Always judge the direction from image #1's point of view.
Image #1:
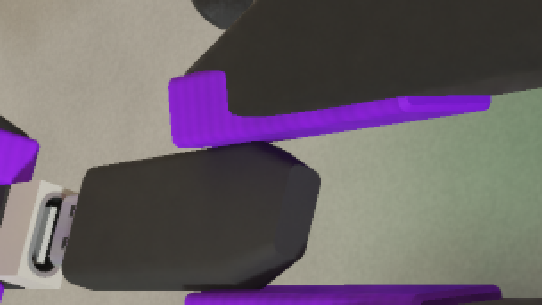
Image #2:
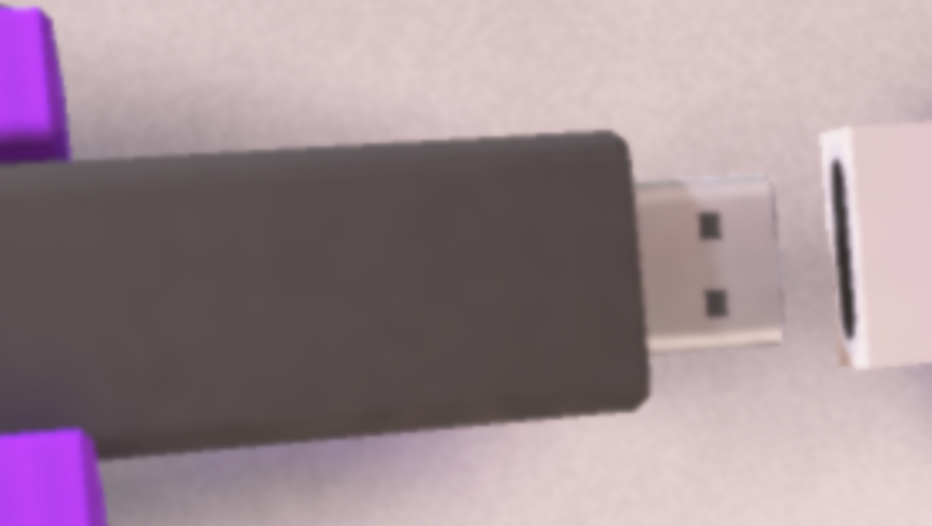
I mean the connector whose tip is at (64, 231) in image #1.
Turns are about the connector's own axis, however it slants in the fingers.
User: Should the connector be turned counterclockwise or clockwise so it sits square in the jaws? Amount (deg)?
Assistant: counterclockwise, 21.0 degrees
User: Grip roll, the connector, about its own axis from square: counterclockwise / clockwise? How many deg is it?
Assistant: clockwise, 21.0 degrees
